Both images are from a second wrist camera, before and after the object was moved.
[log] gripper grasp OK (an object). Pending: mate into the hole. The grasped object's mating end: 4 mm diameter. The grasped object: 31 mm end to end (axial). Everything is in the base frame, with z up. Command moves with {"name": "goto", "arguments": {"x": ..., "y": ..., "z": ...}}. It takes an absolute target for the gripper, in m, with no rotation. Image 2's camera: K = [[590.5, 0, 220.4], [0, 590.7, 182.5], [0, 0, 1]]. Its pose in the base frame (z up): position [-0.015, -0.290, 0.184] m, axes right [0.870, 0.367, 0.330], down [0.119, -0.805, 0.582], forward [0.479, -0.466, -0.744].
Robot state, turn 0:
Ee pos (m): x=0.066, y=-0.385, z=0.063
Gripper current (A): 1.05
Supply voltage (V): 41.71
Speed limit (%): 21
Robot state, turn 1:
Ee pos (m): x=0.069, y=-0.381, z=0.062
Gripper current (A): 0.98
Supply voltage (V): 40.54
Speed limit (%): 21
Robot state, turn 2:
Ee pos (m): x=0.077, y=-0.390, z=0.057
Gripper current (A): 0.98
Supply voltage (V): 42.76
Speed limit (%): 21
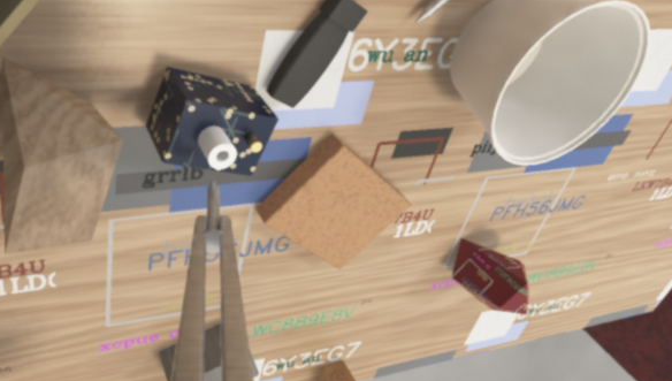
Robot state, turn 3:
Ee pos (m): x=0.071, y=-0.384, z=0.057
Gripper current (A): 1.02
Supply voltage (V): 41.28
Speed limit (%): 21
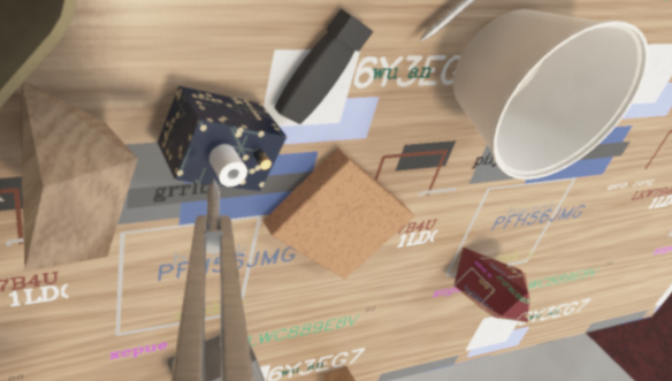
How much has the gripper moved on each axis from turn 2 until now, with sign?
x=-0.006, y=0.006, z=0.000
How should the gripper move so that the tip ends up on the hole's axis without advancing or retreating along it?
{"name": "goto", "arguments": {"x": 0.078, "y": -0.382, "z": 0.057}}
